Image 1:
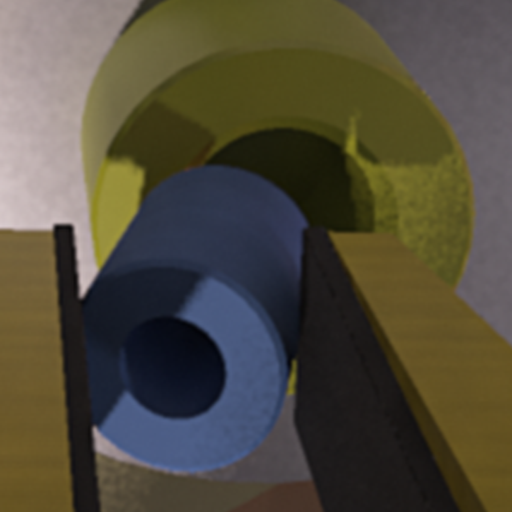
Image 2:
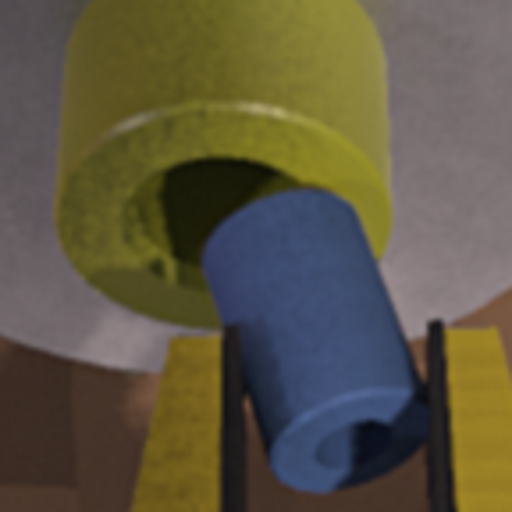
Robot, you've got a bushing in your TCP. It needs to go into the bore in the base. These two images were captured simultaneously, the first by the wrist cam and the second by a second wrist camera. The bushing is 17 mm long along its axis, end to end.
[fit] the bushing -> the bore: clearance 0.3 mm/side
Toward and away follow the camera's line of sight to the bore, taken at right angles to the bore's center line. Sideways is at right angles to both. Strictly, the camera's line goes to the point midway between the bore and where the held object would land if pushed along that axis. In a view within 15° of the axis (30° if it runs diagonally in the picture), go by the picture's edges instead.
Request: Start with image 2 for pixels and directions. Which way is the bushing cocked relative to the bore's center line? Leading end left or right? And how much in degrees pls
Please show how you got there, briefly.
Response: Leading end at (282, 245)
10 mm back along its center line: (324, 361)
If it were straight, that would be at (282, 360)
The difference has a component of 41.9 px right
At about 15.2 px/mm, that's 41.9 / 15.2 = 2.8 mm
Its tail end leans asin(2.8 / 10) = 16° that way, so its leading end points left
Answer: 16° left

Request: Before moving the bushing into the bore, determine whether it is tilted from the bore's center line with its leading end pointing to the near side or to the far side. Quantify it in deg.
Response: 4° to the near side

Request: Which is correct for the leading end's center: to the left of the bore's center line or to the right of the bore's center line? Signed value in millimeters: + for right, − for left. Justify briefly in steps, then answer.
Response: Leading end at (282, 245), bore at (223, 226)
Gap along the axis ≈ 2.7 mm
Pushed straight in, it lands at (281, 216)
Its miss has a component of 58.4 px right
Scale that way ≈ 14.44 px/mm
Offset = 58.4 / 14.44 = 4.0 mm
Answer: 4.0

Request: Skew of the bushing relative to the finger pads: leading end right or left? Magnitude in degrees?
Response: 16° left

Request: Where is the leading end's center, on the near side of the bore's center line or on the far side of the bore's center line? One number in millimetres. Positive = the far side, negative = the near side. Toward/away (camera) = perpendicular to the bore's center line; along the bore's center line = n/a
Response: -1.1

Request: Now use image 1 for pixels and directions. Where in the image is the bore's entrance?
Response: (282, 224)

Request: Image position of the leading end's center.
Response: (221, 256)

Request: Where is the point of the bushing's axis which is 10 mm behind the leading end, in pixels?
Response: (194, 318)

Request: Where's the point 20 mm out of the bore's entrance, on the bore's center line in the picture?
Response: (352, 391)

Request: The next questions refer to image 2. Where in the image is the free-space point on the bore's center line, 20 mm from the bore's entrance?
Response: (219, 461)

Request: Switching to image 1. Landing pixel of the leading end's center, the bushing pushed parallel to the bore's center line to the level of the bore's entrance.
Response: (215, 238)

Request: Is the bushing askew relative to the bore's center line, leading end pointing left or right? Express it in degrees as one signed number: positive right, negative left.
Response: 13

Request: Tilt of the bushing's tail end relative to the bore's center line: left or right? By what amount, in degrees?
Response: 13° left
